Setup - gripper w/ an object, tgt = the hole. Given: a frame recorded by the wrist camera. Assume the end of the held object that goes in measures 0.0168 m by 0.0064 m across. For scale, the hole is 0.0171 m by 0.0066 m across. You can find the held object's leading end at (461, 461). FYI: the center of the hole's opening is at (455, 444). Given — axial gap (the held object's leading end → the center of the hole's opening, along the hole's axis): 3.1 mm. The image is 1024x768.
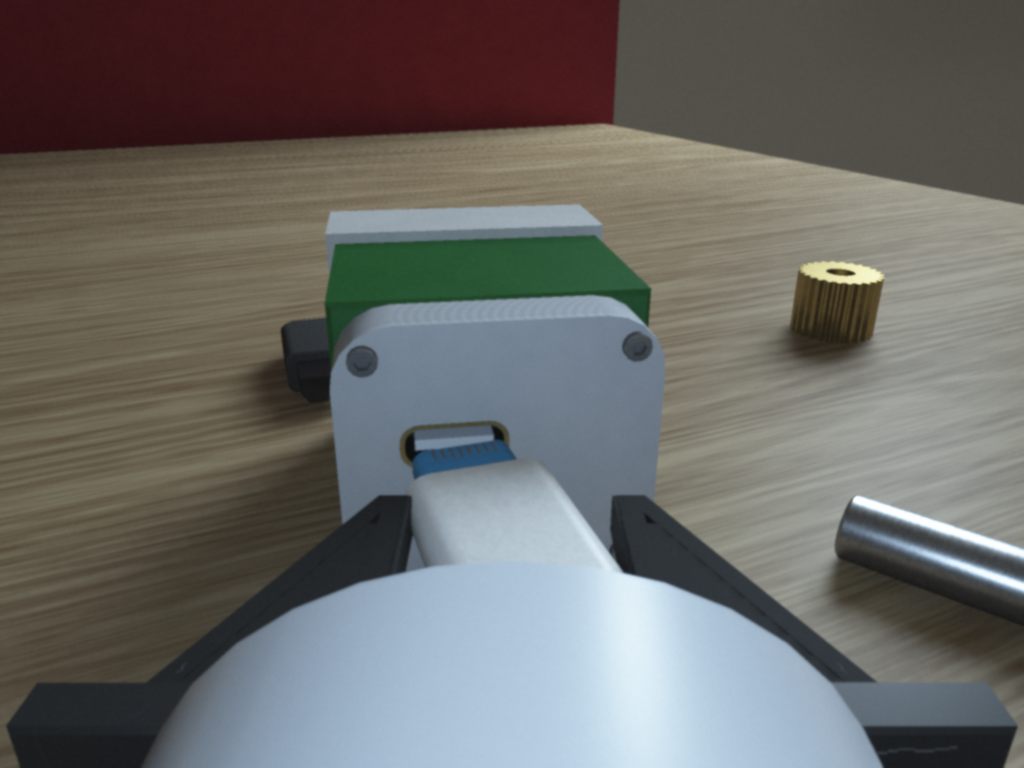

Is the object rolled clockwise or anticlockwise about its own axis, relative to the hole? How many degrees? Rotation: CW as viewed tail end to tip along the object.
0 degrees
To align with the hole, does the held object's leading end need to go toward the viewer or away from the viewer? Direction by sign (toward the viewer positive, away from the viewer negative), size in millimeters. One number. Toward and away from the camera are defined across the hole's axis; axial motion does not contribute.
1.6
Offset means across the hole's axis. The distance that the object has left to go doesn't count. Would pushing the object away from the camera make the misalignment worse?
Yes
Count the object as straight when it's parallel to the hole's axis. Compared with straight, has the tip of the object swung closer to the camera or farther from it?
closer
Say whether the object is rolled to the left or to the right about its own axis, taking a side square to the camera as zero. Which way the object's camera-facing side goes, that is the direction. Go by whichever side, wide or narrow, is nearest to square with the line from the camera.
right
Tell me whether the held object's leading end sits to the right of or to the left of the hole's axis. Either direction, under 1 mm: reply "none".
none
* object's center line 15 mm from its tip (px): (486, 508)
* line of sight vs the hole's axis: 29 degrees
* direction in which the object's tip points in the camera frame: [-0.31, -0.39, 0.87]
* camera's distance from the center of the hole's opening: 13.8 cm
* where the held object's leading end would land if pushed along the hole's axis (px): (459, 452)
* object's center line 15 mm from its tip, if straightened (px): (471, 509)
